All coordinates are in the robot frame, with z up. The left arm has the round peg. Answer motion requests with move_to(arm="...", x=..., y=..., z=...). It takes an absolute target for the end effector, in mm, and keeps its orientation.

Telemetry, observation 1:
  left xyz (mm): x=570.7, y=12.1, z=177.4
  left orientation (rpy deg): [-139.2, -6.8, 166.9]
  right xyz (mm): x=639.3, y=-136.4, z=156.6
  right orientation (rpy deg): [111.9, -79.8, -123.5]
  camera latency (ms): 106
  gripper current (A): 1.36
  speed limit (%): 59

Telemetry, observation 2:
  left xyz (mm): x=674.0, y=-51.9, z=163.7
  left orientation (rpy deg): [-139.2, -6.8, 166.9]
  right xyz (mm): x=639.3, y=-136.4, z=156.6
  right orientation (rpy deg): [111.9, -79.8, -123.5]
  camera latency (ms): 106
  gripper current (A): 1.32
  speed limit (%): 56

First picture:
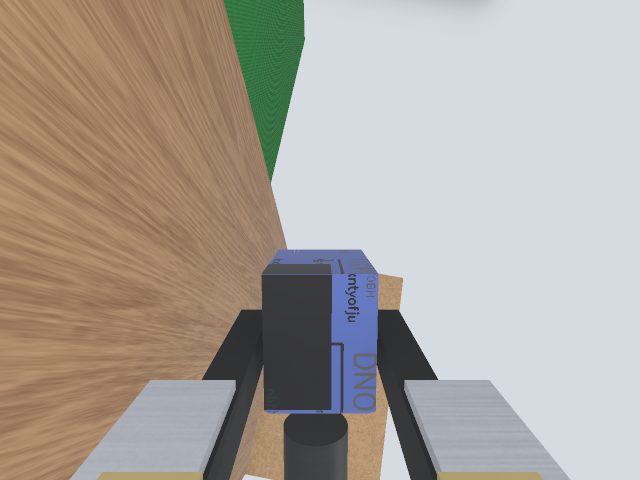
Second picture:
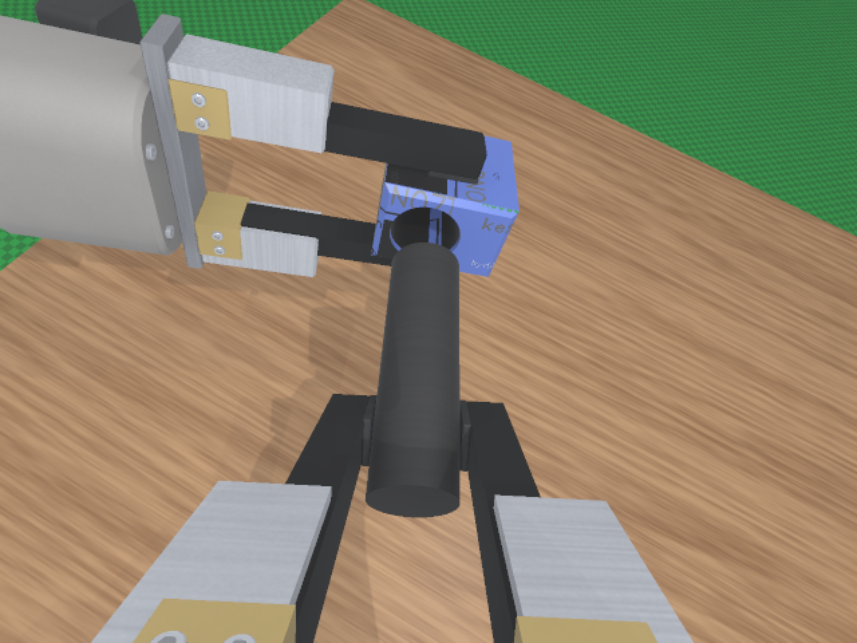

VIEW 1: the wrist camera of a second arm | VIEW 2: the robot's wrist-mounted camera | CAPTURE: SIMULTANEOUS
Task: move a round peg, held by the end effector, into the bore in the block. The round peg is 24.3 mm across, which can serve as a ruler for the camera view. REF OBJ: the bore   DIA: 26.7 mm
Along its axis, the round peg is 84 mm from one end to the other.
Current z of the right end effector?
156.6

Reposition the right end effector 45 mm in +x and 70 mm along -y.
move_to(arm="right", x=684.3, y=-206.4, z=156.6)

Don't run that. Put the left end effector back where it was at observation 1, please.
move_to(arm="left", x=570.7, y=12.1, z=177.4)
